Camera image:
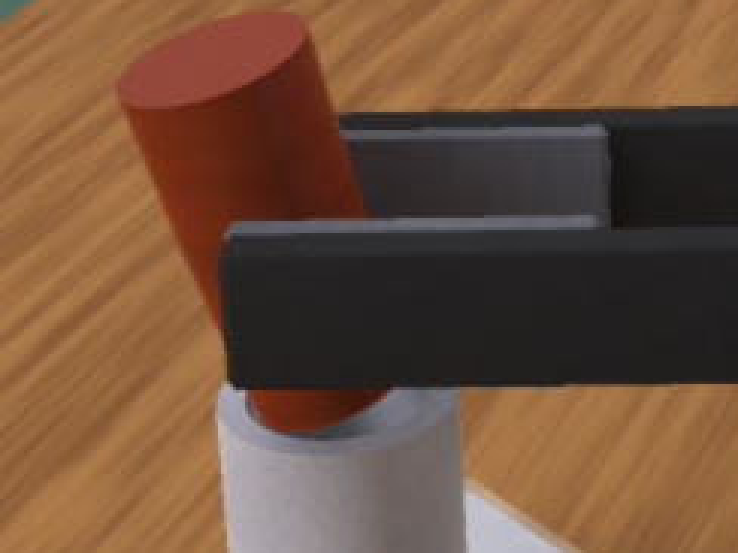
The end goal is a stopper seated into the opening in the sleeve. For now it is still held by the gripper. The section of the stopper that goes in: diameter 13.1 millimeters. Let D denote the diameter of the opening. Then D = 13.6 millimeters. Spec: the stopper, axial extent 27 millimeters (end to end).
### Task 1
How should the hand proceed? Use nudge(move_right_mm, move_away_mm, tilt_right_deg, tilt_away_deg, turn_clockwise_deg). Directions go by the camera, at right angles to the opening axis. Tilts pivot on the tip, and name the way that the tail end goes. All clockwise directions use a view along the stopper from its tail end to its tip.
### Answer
nudge(0.5, 4.4, 14, 1, 0)
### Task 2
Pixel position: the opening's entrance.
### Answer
(337, 393)
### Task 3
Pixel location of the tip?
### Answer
(330, 384)
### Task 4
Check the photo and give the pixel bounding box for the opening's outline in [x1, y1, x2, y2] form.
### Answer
[245, 350, 429, 440]
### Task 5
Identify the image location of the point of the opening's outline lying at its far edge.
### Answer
(334, 350)
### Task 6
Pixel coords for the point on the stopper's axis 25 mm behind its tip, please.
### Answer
(219, 79)
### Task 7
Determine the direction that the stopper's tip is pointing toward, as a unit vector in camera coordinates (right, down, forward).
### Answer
[0.28, 0.91, 0.31]
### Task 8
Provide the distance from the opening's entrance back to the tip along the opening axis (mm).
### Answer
3.2 mm
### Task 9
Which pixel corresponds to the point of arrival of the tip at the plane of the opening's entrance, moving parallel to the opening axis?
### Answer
(333, 424)
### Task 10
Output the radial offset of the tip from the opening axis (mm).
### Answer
4.4 mm
